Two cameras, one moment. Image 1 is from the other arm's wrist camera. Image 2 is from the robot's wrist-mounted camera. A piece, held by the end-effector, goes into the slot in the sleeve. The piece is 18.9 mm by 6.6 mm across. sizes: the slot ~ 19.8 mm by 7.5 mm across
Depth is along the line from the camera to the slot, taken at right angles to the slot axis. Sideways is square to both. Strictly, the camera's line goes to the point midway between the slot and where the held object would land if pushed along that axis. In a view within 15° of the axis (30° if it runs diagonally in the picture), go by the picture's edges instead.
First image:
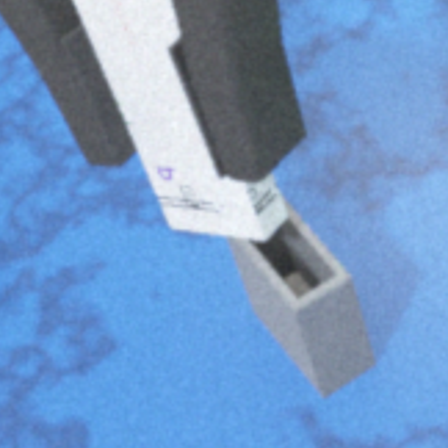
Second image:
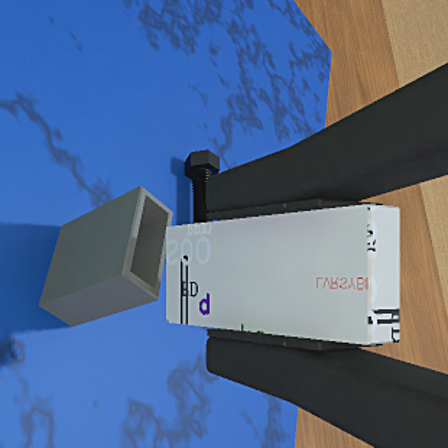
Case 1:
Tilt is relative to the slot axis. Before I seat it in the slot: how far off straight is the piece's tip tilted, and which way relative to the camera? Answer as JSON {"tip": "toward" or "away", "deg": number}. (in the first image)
{"tip": "toward", "deg": 20}

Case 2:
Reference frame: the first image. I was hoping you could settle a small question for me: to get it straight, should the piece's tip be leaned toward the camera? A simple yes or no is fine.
No

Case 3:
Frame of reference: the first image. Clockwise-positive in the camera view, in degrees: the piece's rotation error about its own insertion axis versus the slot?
-29°

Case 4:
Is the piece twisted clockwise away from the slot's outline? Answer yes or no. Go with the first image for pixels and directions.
No

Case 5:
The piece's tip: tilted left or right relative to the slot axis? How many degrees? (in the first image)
Right, 2 degrees

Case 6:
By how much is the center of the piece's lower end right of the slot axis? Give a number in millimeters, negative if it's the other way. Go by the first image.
-7

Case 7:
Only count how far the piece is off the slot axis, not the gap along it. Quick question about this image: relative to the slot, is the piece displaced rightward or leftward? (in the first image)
It's displaced leftward.

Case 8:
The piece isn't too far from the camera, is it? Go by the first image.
Yes, it is.

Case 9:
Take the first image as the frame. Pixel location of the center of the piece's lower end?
(229, 223)

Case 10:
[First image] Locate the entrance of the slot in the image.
(284, 248)

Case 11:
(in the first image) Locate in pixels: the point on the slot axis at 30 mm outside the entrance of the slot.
(246, 129)

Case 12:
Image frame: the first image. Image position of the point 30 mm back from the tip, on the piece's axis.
(165, 62)

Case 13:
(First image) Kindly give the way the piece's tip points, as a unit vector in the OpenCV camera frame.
[0.19, 0.80, 0.58]

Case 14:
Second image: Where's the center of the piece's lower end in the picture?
(178, 274)

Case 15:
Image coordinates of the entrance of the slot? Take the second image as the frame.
(150, 240)

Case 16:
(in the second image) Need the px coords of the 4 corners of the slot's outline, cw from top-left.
(145, 194), (168, 213), (155, 289), (130, 271)

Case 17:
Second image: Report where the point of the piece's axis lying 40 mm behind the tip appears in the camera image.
(361, 274)

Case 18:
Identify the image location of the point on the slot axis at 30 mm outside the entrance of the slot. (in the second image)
(281, 186)

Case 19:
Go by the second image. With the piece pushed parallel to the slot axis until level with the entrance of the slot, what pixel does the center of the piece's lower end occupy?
(162, 280)

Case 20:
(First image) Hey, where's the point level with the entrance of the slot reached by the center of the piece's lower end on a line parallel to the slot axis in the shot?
(235, 238)
